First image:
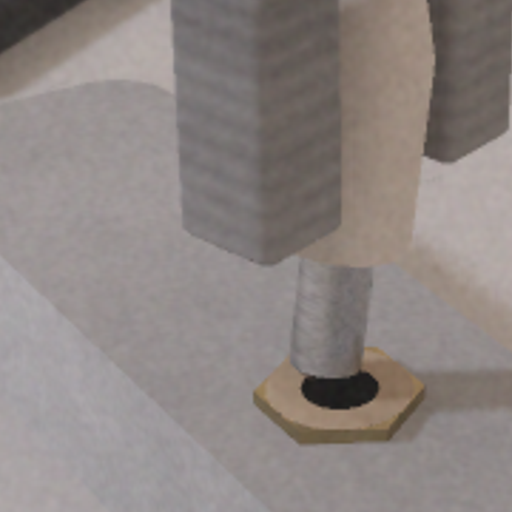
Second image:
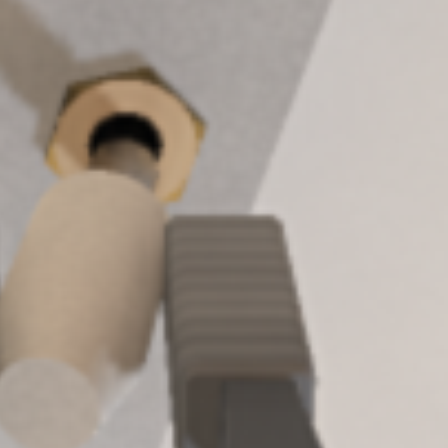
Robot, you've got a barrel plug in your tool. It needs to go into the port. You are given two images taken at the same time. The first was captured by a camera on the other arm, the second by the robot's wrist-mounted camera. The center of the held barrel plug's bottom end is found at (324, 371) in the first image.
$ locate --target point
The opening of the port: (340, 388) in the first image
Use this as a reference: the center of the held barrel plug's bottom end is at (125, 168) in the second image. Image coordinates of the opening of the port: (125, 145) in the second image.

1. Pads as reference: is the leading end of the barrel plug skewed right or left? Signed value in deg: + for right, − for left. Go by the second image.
10
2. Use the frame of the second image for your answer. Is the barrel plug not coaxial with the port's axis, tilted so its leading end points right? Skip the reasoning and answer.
Yes
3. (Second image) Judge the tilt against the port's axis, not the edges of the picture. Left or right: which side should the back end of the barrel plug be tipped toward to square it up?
Right
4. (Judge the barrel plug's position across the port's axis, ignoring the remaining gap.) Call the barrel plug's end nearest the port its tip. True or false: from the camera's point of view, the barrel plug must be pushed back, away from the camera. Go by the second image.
False
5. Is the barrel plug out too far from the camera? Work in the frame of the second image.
Yes
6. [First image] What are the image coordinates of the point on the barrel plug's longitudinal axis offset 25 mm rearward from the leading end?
(360, 56)
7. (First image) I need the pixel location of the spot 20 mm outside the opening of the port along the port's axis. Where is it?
(338, 153)
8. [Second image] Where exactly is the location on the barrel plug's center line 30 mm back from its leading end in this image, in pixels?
(53, 383)
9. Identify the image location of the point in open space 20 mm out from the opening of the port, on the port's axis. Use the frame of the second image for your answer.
(132, 275)
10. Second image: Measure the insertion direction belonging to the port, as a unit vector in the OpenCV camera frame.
[0.00, -0.39, 0.92]
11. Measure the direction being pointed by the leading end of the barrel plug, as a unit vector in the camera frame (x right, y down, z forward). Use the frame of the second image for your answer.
[0.17, -0.39, 0.90]
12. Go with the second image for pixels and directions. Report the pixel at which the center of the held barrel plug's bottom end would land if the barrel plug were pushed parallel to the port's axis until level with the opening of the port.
(124, 163)
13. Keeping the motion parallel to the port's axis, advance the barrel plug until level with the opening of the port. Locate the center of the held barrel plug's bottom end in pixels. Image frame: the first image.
(324, 381)
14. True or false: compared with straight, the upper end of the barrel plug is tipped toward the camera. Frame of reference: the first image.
False
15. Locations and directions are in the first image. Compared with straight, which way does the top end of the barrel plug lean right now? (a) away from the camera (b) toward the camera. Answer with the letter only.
a
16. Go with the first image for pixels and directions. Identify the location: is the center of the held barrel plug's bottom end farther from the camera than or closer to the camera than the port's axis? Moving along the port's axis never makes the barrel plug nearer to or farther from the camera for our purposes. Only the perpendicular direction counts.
Farther
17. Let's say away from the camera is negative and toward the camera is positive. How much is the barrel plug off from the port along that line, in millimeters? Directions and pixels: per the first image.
-1.0 mm
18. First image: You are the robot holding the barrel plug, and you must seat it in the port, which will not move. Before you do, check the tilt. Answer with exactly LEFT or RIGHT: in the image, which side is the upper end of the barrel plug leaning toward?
RIGHT
